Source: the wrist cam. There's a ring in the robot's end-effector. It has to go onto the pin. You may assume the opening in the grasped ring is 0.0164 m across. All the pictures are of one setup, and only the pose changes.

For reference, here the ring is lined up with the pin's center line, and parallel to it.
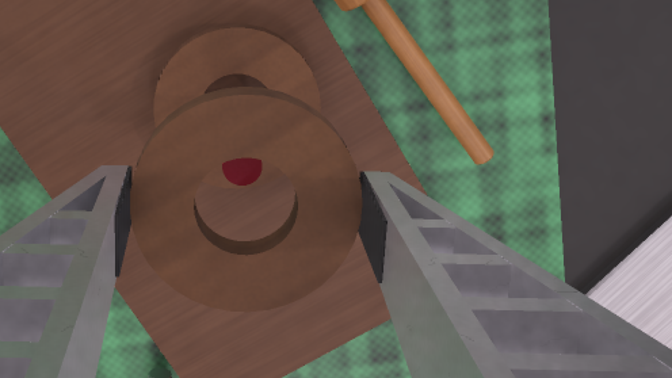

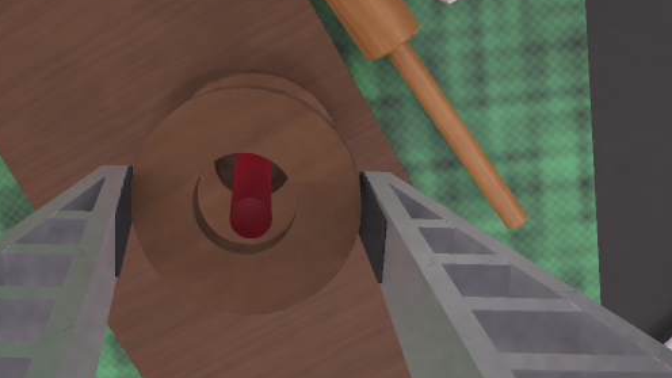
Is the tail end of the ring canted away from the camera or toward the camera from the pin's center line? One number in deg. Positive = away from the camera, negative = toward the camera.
-3

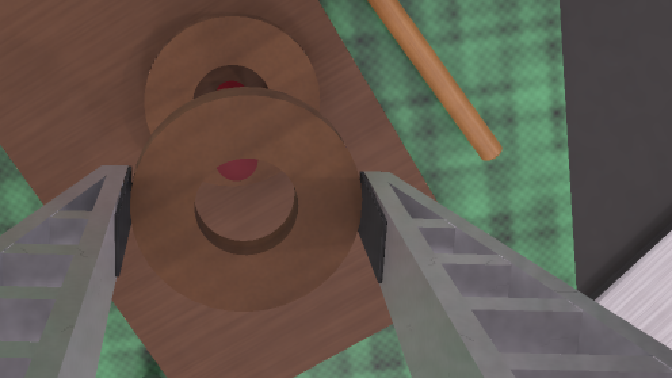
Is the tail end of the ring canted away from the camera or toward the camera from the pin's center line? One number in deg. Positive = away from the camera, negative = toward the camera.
1

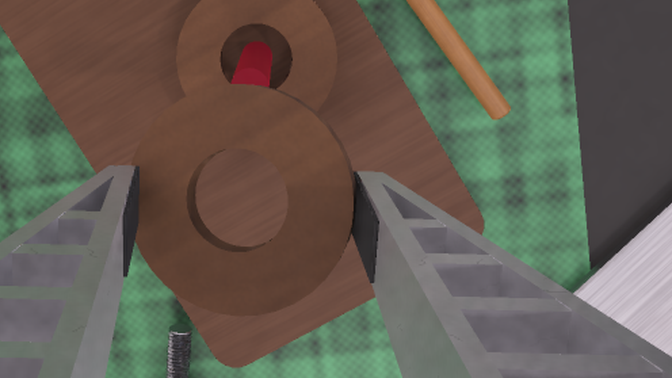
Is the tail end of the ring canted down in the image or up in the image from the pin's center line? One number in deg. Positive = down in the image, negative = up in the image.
-10

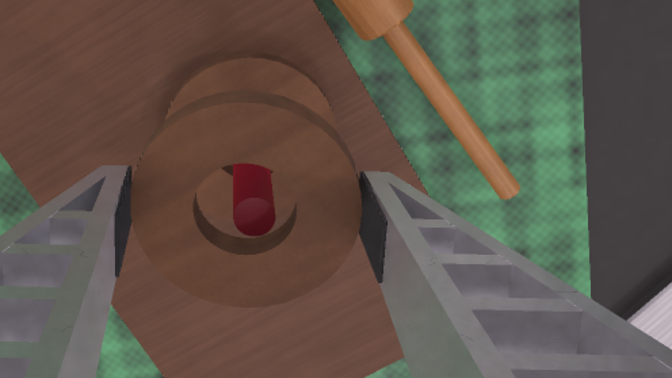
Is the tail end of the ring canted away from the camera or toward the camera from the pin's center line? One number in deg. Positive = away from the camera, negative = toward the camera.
5

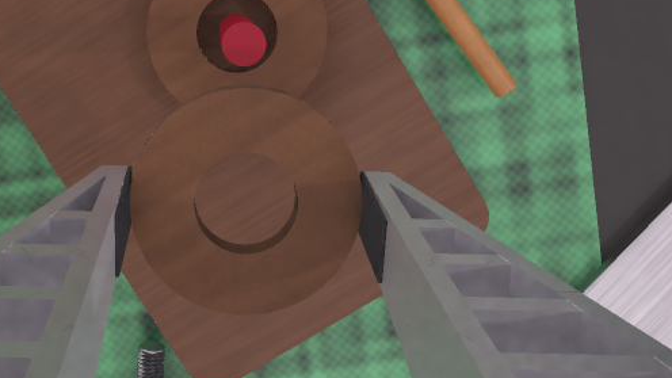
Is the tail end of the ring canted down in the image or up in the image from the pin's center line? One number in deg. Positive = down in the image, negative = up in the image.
0

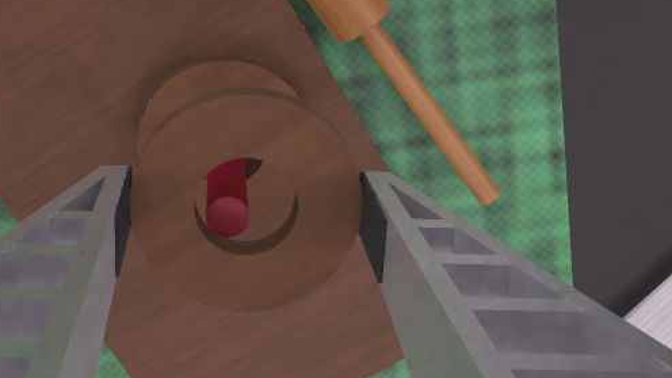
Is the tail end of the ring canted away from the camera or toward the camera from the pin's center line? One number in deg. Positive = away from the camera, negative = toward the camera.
0

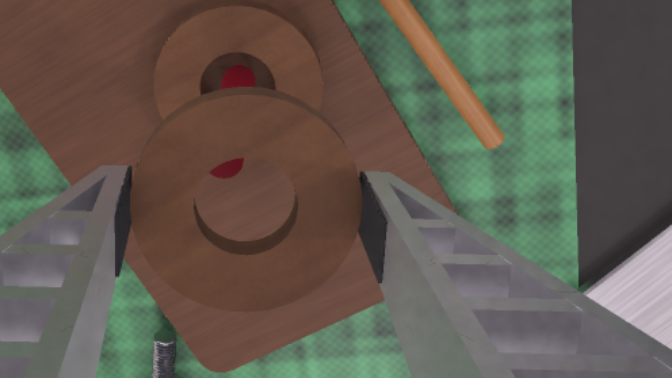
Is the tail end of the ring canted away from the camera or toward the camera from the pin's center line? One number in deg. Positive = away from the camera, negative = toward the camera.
-6
